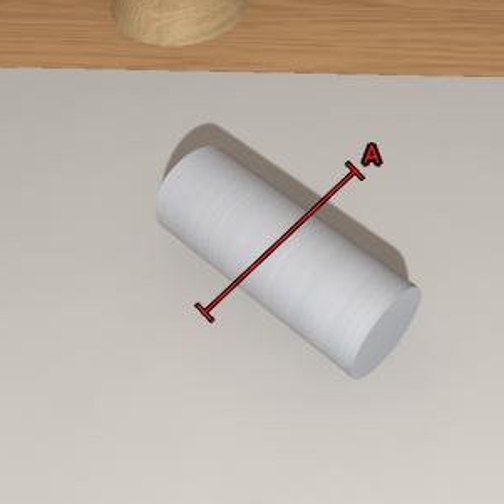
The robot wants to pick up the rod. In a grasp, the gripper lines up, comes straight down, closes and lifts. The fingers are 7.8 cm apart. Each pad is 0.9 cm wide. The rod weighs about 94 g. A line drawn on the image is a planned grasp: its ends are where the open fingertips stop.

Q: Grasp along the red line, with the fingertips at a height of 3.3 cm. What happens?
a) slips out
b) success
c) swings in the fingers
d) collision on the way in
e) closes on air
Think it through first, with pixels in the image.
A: Open fingertips: [204, 312] and [354, 170]
Way in: clear.
The fingers overlap it by 0.4 cm from their tips.
They meet a corner or a slope.
That's too steep for friction to hold.
Answer: a
